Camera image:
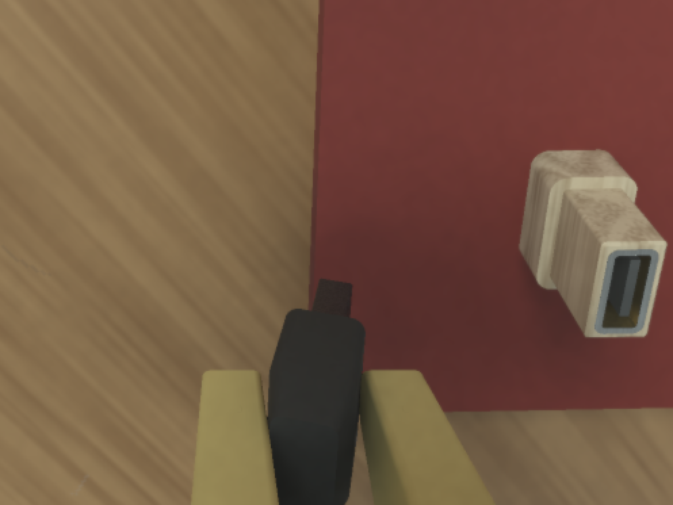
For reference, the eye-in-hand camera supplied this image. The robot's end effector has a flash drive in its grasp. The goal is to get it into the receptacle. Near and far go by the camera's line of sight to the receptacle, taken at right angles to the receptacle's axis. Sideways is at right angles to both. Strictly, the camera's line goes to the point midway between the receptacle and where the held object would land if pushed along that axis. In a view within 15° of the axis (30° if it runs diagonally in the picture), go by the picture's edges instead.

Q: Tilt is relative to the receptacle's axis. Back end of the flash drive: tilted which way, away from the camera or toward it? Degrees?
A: Toward the camera, 14°
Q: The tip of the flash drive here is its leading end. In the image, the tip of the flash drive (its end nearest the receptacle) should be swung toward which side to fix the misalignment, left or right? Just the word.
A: left
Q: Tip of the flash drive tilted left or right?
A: Right
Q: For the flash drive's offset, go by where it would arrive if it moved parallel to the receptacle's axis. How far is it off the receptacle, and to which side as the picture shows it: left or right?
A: 37.6 mm to the left
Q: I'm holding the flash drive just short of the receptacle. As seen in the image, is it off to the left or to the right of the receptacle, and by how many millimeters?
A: To the left, 37.6 mm
